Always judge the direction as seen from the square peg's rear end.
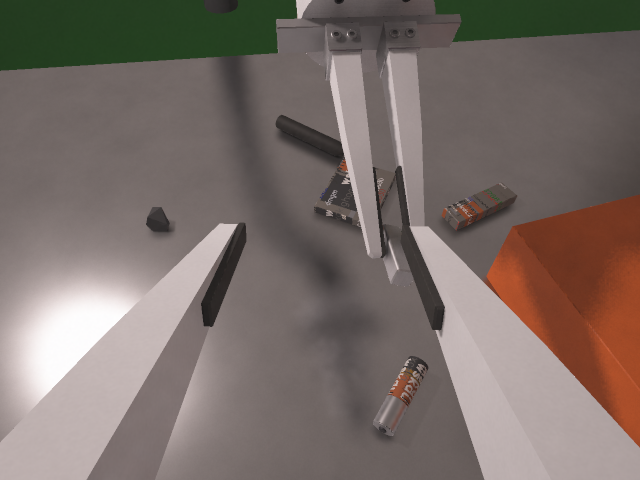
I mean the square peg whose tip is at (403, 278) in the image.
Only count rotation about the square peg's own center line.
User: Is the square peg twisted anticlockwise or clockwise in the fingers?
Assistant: anticlockwise
